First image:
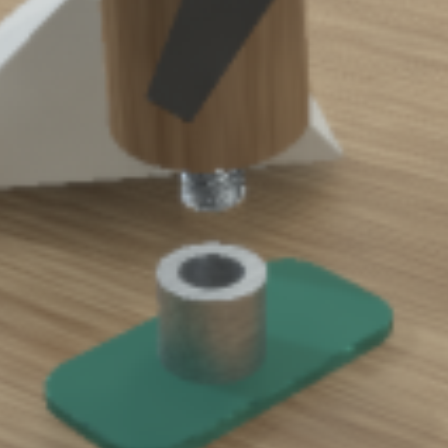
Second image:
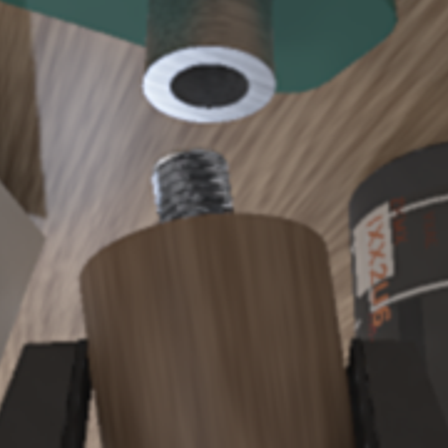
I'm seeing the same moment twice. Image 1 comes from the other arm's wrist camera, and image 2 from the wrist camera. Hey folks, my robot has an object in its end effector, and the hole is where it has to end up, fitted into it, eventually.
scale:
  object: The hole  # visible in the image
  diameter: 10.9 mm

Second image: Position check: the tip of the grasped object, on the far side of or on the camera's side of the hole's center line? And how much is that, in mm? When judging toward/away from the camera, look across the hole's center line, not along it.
0.2 mm to the far side
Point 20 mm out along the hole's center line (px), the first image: (210, 160)
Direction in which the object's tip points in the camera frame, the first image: [0.09, 0.77, 0.63]
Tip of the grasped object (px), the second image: (189, 165)
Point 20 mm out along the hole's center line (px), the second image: (208, 215)
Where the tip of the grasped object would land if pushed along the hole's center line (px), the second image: (190, 87)

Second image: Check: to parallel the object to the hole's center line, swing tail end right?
No

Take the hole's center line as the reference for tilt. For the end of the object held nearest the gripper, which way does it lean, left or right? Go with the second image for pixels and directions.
right
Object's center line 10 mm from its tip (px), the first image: (210, 143)
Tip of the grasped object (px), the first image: (214, 196)
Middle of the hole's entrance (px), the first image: (211, 271)
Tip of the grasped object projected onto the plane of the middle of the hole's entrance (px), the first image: (214, 263)
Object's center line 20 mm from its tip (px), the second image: (209, 307)
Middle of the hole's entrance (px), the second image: (209, 86)

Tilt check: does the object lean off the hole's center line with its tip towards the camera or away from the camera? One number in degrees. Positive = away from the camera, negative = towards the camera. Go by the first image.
7.1

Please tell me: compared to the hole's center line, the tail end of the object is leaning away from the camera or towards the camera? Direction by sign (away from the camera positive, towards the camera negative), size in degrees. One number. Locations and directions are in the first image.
-7.1
